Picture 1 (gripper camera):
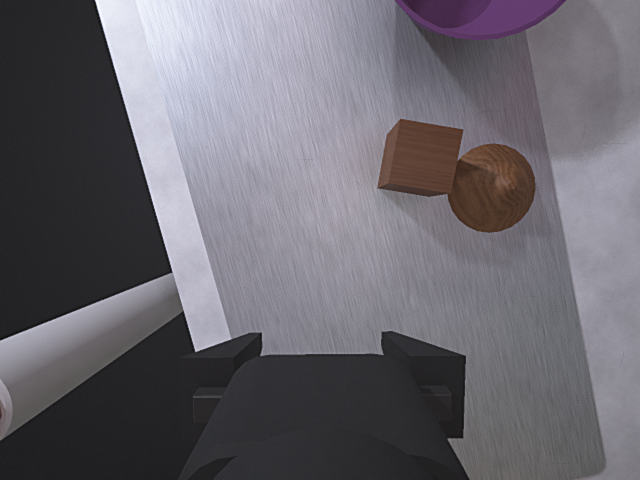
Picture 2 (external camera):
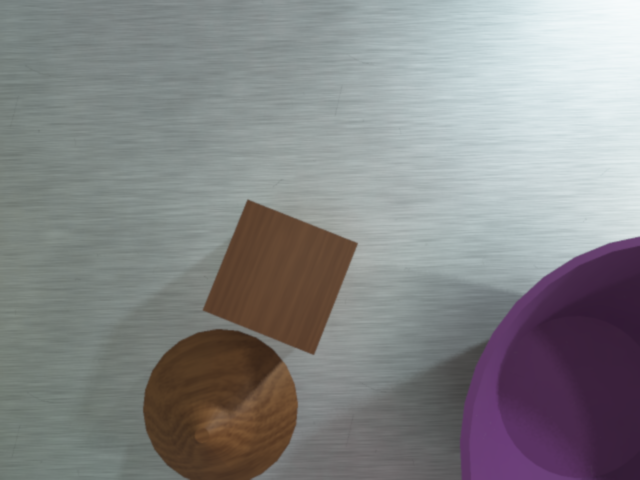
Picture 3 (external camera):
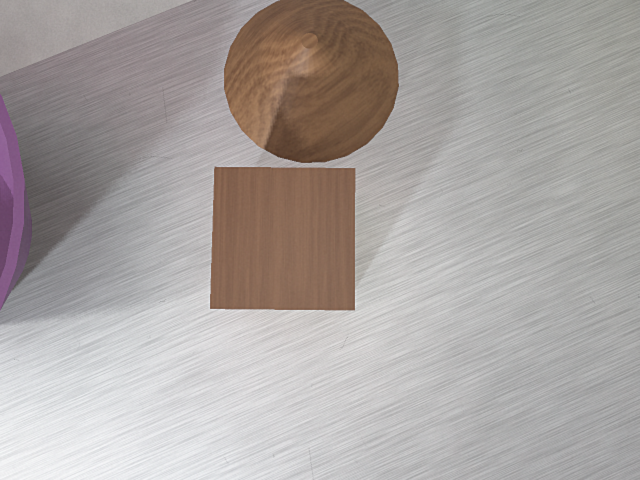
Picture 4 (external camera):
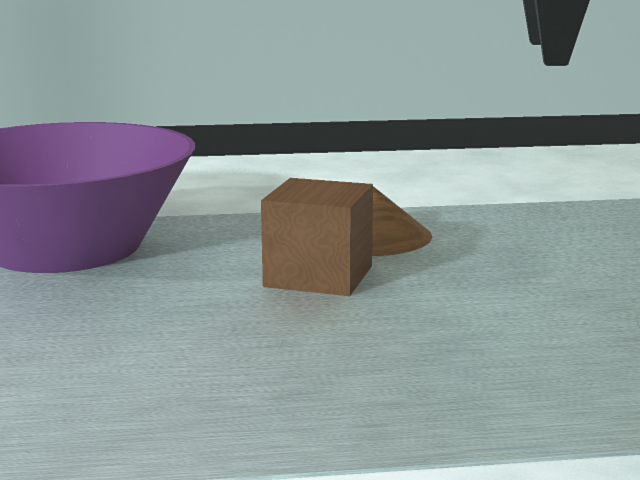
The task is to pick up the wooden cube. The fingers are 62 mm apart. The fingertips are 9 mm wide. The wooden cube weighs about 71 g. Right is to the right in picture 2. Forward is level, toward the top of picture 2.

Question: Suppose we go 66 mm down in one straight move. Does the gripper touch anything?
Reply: No.
